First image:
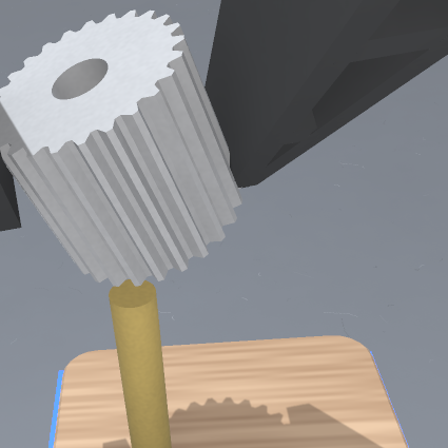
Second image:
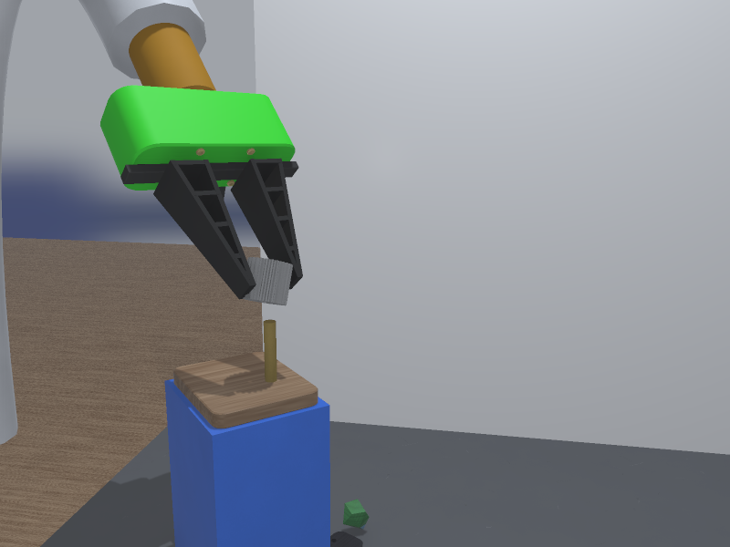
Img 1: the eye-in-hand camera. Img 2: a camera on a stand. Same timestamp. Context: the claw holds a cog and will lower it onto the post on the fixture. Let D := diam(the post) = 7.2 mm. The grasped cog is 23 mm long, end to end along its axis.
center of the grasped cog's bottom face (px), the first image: (152, 213)
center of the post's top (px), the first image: (132, 292)
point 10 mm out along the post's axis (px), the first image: (125, 237)
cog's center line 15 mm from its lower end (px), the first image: (108, 132)
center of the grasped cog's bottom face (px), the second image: (263, 301)
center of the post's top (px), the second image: (269, 321)
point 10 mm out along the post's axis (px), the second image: (269, 304)
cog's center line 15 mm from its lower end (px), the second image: (268, 276)
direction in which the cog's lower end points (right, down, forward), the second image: [-0.15, 0.98, -0.12]
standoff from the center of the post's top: 12.6 mm
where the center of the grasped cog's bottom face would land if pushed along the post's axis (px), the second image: (264, 323)
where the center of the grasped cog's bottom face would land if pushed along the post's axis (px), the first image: (159, 284)
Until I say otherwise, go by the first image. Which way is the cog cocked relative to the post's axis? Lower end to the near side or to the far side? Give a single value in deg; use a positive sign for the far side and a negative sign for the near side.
11
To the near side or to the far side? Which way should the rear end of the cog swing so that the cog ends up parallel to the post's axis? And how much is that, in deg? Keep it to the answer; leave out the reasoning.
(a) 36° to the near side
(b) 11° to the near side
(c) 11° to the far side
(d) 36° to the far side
c
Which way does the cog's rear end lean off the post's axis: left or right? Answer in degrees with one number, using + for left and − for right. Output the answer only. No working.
18
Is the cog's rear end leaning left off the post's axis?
yes
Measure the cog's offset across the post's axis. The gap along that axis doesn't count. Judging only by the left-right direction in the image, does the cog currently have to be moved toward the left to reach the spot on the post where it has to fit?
Yes
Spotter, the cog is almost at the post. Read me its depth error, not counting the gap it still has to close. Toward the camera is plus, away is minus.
-1.3 mm
